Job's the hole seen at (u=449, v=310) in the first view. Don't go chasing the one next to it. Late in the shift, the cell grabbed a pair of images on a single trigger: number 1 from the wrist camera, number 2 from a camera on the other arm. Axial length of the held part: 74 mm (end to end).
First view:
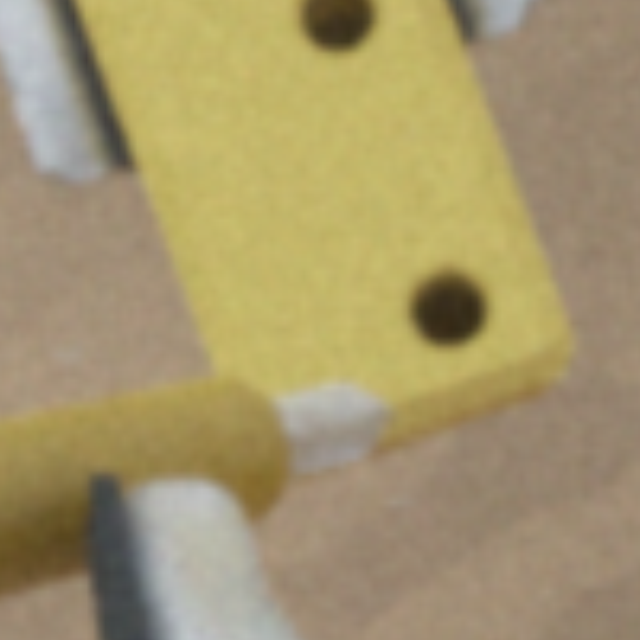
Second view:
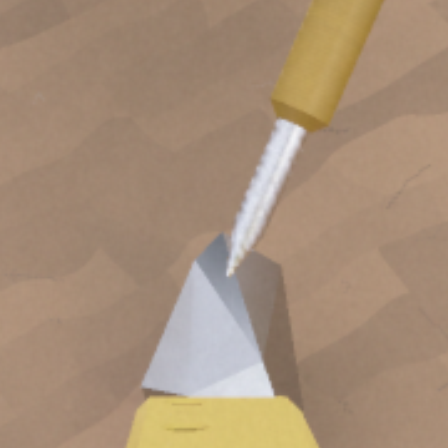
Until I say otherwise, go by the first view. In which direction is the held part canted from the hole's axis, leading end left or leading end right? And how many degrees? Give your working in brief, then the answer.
Leading end at (391,411)
50 mm back along its center line: (33,500)
If it were straight, that would be at (374,377)
The difference has a component of 347.3 px left
At about 18.15 px/mm, that's 347.3 / 18.15 = 19.1 mm
Its back end leans asin(19.1 / 50) = 22° that way, so its leading end points right
=> 22° right
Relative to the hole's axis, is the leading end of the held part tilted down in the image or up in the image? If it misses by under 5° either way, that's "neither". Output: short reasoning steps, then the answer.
Leading end at (391,411)
50 mm back along its center line: (33,500)
If it were straight, that would be at (374,377)
The difference has a component of 119.1 px down in the image
At about 18.11 px/mm, that's 119.1 / 18.11 = 6.6 mm
Its back end leans asin(6.6 / 50) = 8° that way, so its leading end points up in the image
=> up
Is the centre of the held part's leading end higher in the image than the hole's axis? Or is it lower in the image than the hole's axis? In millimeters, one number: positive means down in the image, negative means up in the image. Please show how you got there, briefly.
Leading end at (391,411), hole at (449,310)
Gap along the axis ≈ 18.4 mm
Pushed straight in, it lands at (395,420)
Its miss has a component of 109.1 px down in the image
Scale that way ≈ 13.49 px/mm
Offset = 109.1 / 13.49 = 8.1 mm
=> 8.1
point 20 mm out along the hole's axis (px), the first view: (449,291)
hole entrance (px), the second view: (186,401)
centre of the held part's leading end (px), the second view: (228,276)
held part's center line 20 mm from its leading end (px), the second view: (281,152)
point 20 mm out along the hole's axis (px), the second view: (185,267)
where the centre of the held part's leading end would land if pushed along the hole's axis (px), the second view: (227,395)
